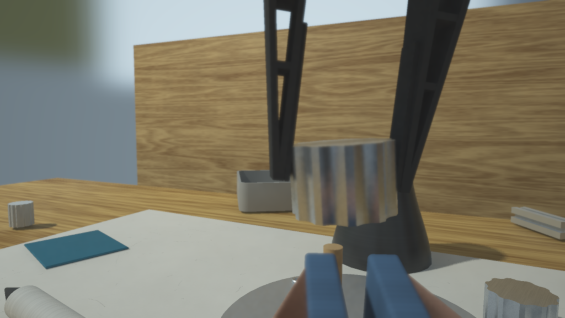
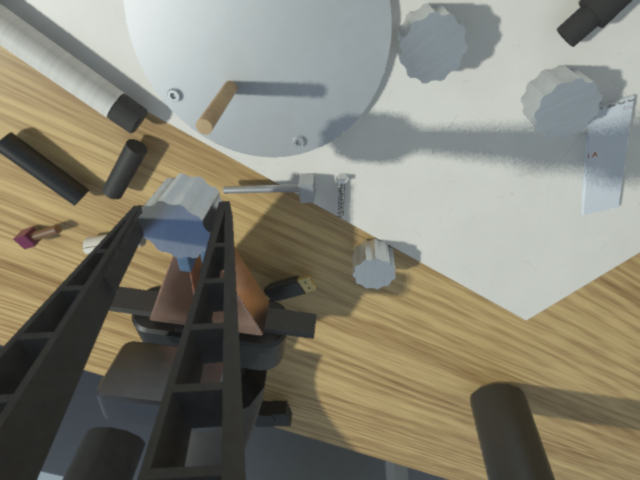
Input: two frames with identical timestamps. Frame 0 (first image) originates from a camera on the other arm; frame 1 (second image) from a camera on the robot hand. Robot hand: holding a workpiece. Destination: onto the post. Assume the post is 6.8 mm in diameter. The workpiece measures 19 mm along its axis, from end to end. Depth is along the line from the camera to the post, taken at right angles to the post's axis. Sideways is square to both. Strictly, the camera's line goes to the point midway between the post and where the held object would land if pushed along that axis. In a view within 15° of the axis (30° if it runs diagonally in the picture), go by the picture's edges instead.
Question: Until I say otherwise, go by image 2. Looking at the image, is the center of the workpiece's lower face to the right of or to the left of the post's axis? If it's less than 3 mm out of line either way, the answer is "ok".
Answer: right

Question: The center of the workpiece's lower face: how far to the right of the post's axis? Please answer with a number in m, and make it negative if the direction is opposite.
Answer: 0.0116

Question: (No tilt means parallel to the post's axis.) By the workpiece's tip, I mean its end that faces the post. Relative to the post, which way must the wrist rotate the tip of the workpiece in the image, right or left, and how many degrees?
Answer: Left, 3 degrees

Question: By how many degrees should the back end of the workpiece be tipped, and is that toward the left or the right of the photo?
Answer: 3°, toward the right.

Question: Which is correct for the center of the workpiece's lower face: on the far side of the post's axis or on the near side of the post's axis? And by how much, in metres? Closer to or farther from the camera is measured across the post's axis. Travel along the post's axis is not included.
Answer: far side, 0.0226 m

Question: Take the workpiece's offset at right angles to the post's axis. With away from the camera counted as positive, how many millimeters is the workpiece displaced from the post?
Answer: 22.6 mm

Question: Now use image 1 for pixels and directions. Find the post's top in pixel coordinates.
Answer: (333, 246)

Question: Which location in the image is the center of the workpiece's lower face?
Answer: (343, 211)

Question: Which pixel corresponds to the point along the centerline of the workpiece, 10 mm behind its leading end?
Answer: (342, 175)

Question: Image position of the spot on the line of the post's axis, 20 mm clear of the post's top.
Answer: (334, 190)

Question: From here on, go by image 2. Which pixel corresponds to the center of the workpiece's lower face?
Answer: (193, 202)

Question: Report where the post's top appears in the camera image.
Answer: (204, 127)

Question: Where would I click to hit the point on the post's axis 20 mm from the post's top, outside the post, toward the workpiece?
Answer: (188, 150)

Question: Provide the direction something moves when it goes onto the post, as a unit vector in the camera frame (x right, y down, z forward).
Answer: [0.06, -0.65, 0.76]

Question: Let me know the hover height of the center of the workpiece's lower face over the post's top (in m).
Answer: 0.0188 m

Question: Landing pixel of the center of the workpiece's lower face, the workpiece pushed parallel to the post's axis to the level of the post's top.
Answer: (206, 179)

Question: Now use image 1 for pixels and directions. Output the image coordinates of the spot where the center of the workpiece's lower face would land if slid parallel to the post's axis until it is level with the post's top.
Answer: (342, 277)

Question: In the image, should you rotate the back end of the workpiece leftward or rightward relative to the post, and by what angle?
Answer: Rightward, 4°

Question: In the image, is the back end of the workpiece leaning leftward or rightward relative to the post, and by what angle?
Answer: Leftward, 4°
